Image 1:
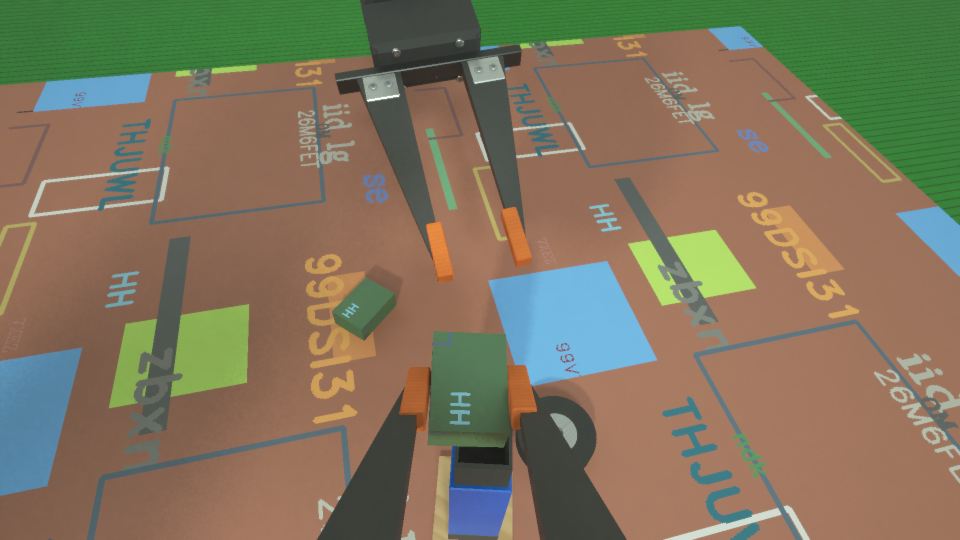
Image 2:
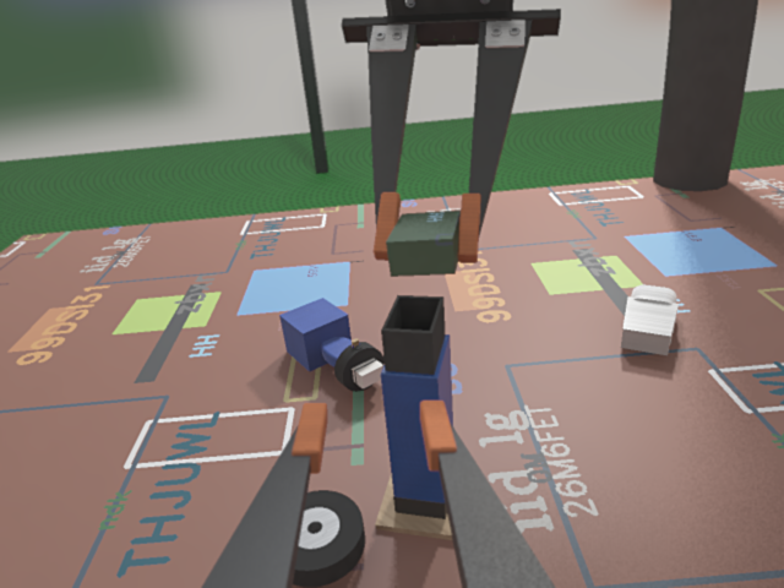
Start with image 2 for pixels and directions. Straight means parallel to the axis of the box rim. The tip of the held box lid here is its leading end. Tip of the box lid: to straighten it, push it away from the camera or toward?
Away

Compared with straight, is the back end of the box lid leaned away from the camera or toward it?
Away from the camera

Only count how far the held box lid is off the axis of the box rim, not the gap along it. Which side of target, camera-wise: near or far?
Near.

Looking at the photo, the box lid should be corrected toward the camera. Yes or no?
No

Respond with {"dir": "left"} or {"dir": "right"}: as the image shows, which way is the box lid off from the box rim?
{"dir": "right"}

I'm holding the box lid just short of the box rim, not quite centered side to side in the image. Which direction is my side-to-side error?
Rightward.

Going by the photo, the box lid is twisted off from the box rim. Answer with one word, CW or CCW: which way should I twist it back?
CW

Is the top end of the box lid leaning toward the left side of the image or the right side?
Left side

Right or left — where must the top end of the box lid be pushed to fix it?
It must be pushed to the right.
